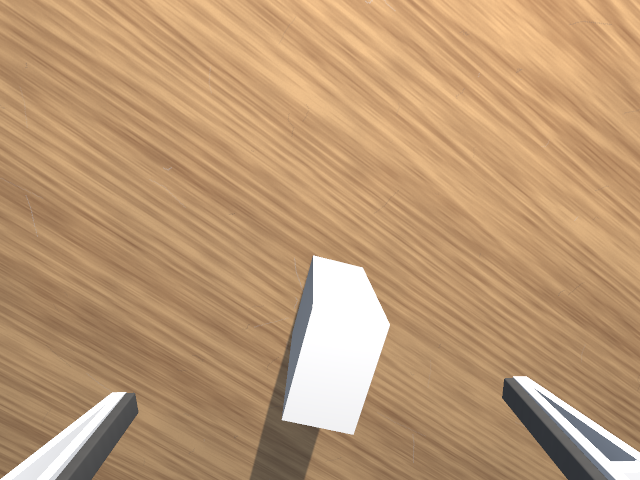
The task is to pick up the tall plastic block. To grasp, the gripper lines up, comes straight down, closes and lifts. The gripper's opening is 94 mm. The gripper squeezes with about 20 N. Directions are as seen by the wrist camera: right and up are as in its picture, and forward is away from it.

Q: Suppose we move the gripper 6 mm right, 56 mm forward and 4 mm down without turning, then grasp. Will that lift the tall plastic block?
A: Yes.
